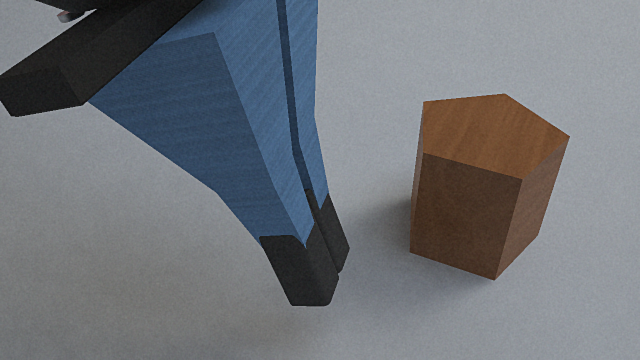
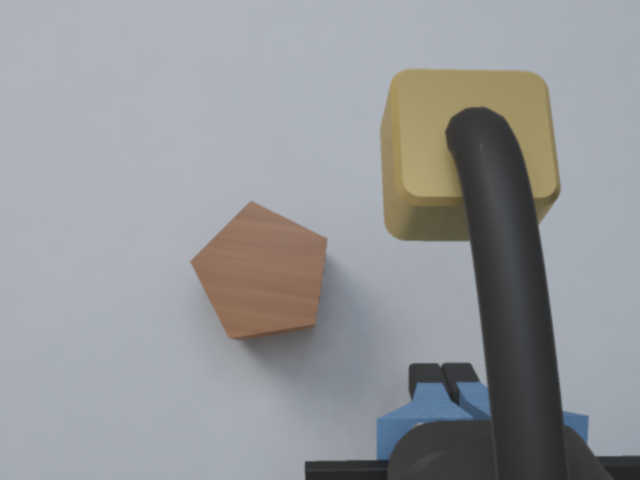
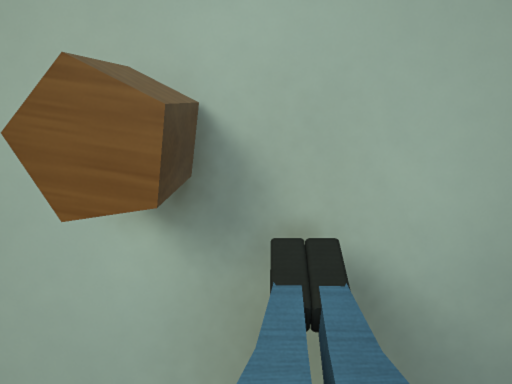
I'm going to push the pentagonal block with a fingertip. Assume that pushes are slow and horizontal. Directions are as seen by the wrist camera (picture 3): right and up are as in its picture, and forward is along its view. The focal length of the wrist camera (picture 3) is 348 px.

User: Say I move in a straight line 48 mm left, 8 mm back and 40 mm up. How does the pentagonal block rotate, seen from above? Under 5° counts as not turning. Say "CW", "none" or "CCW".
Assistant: CCW
